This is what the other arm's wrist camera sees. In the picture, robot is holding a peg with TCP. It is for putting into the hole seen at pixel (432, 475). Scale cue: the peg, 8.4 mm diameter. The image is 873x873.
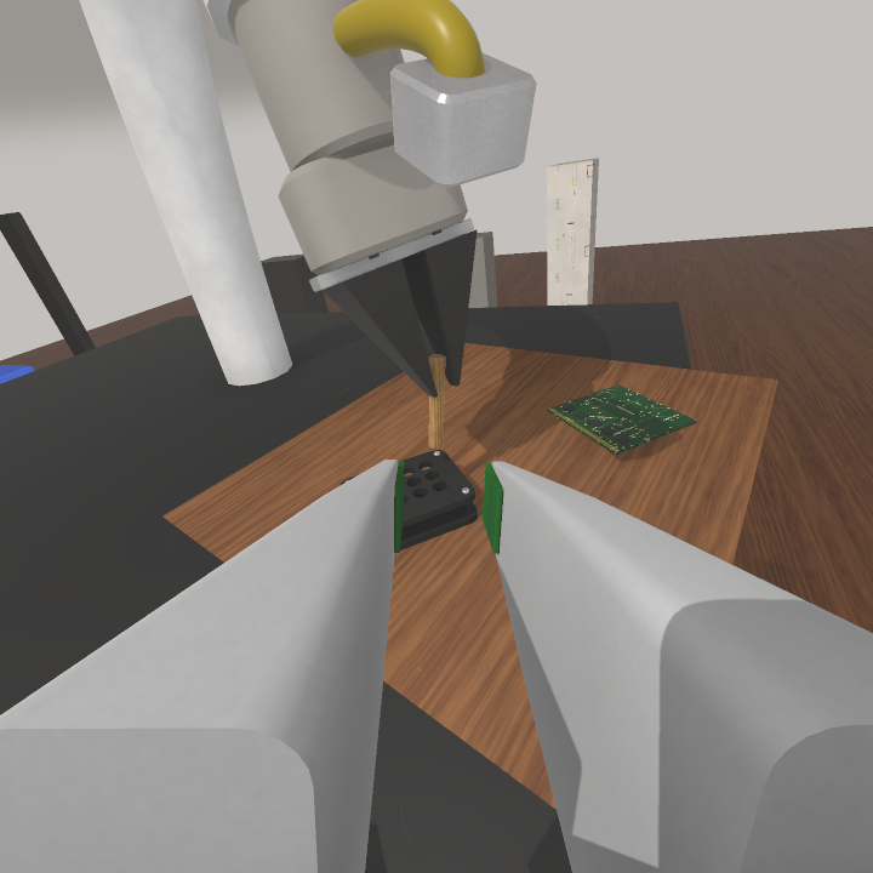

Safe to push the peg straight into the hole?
No. Swing the peg's back end 10 deg left and 5 deg towards the camera, pivoting on its tip. Move the peg 4.8 mm left and 11.3 mm towards the camera. Then push it straight in.
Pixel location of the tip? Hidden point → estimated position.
[435, 445]
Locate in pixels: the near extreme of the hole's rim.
[433, 479]
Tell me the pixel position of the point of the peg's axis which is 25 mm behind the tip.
[436, 406]
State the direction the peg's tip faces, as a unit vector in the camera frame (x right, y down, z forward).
[-0.02, 0.91, 0.42]
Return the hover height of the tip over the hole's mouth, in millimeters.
13.5
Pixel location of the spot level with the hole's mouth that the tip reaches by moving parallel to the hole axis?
[438, 463]
